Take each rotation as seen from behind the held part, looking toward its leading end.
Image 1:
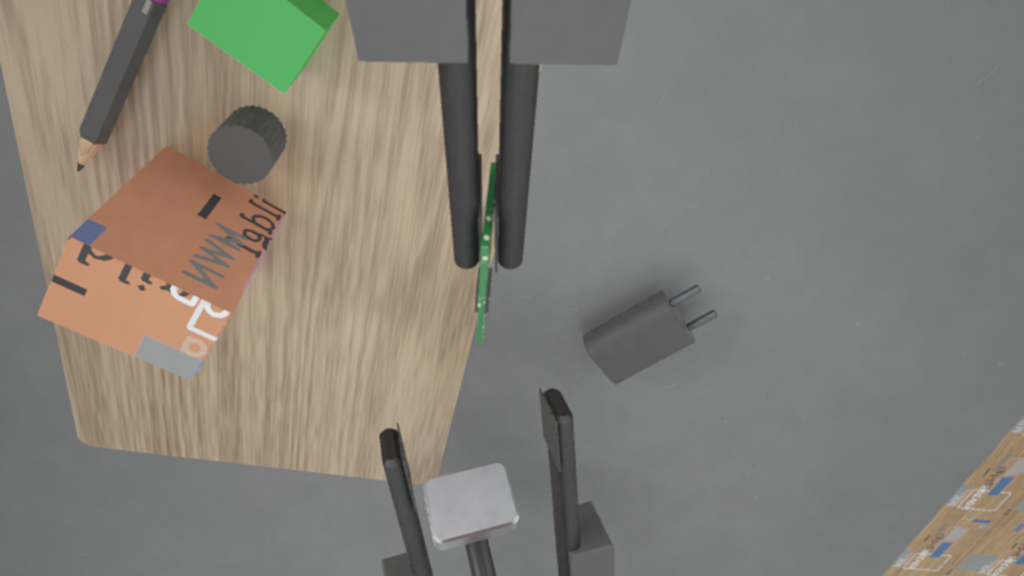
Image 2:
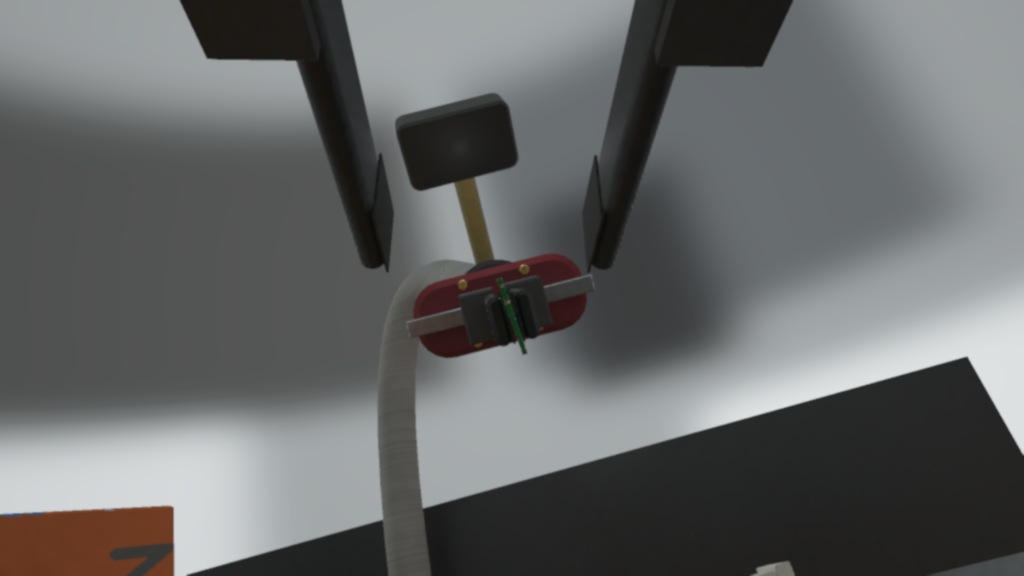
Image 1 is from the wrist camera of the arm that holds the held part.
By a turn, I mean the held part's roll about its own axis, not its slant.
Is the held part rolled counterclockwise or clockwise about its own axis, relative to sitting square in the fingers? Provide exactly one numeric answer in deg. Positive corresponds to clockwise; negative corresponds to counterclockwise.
+5

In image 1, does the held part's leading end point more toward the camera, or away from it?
away

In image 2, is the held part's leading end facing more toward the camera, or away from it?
toward
